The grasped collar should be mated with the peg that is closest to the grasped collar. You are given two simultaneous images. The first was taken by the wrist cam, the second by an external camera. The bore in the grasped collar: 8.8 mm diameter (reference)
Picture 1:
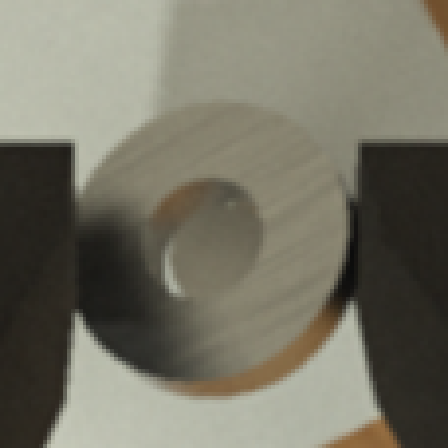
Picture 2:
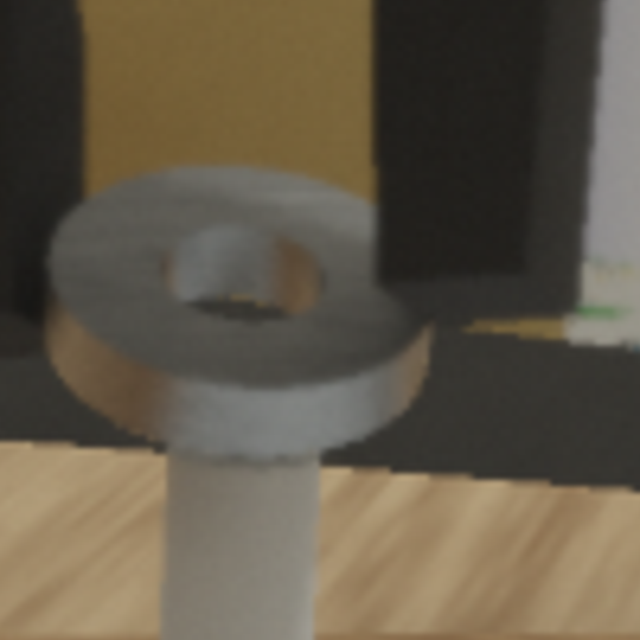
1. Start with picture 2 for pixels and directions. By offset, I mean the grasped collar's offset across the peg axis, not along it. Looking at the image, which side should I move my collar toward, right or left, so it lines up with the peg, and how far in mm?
Right, 0.7 mm
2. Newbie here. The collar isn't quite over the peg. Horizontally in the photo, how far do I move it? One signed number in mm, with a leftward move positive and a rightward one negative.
-0.7 mm
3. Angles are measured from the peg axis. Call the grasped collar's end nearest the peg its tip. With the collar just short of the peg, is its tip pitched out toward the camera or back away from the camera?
Back away from the camera
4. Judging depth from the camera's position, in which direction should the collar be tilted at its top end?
Away from the camera's position
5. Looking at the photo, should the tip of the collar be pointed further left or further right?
It should be pointed further right.
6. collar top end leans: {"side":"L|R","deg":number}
{"side":"R","deg":4}
